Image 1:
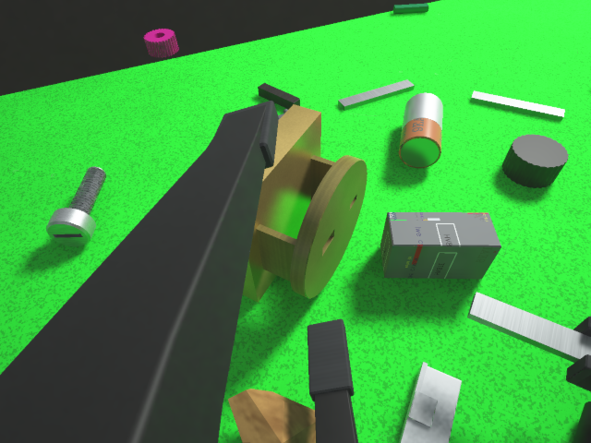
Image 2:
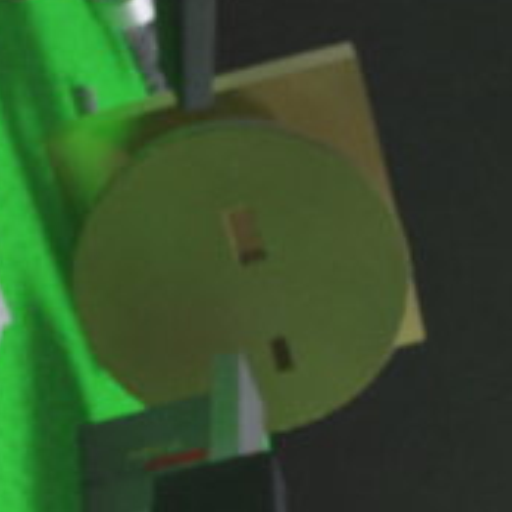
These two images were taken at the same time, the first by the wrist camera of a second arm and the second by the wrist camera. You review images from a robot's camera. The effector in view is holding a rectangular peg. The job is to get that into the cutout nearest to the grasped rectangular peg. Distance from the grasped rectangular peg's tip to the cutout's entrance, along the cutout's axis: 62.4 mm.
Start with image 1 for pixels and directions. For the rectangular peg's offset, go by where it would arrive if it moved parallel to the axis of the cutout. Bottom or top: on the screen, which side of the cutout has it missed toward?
bottom

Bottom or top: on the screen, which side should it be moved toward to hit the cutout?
top
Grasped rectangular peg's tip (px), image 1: (471, 304)
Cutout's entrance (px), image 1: (328, 242)
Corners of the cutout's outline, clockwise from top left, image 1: (334, 229), (333, 236), (322, 255), (322, 247)
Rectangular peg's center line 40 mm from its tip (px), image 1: (587, 351)
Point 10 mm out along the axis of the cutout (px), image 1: (349, 250)
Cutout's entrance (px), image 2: (245, 236)
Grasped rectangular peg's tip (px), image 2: (238, 382)
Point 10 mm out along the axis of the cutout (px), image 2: (245, 254)
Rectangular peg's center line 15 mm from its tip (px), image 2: (238, 436)
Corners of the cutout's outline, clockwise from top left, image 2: (223, 213), (250, 206), (266, 258), (240, 265)
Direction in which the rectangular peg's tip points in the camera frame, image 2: [0.00, -0.56, 0.83]
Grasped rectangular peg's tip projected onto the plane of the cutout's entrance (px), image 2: (238, 231)
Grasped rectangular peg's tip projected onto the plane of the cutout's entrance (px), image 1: (327, 245)
